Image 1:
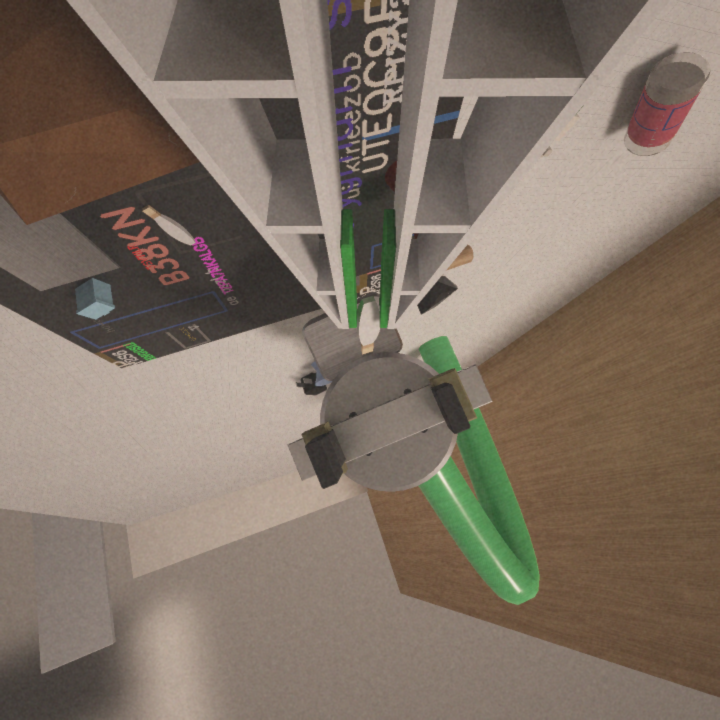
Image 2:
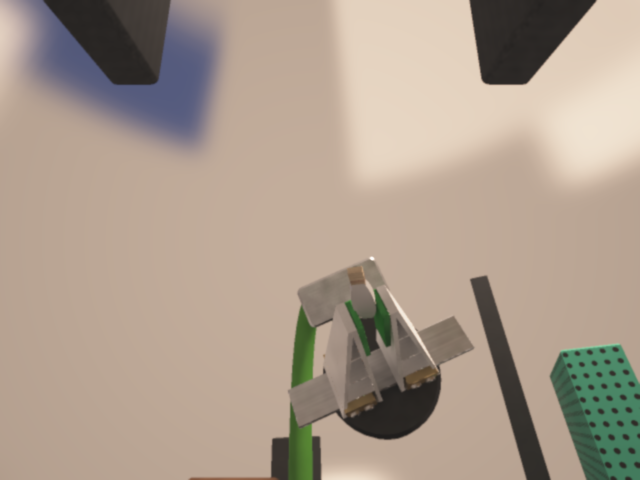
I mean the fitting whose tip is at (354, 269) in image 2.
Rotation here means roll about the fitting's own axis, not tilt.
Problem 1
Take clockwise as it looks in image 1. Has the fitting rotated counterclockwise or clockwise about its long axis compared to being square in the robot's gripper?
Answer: counterclockwise
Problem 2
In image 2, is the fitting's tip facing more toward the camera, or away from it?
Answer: toward
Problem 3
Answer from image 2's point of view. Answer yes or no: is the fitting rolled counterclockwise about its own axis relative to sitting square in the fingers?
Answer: no
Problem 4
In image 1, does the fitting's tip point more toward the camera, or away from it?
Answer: away
